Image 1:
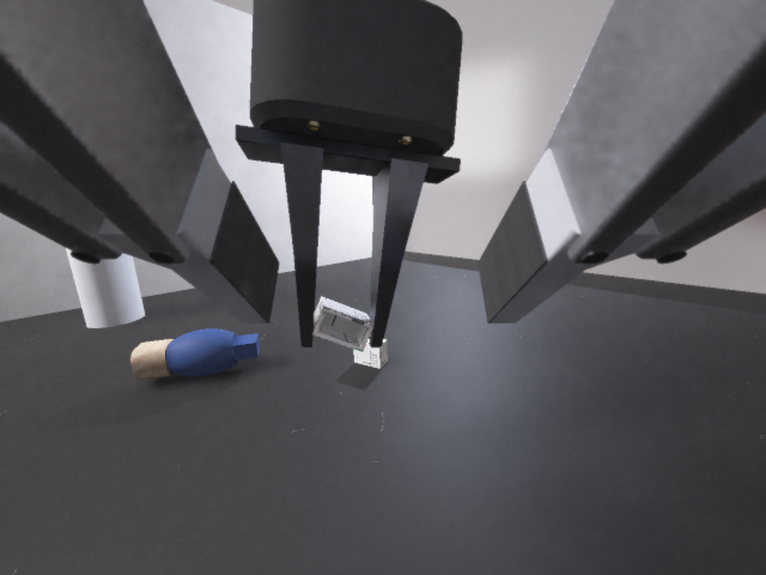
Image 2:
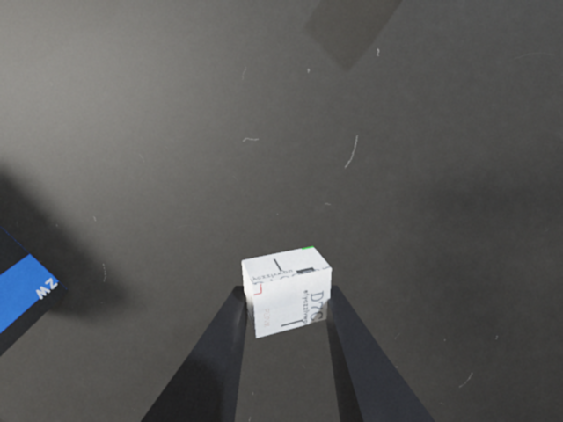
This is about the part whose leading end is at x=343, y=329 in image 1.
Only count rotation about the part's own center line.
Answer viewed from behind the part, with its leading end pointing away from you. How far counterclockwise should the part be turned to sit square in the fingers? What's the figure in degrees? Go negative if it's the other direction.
-19
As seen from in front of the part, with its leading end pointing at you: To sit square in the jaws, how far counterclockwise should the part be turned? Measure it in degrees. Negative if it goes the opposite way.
+19
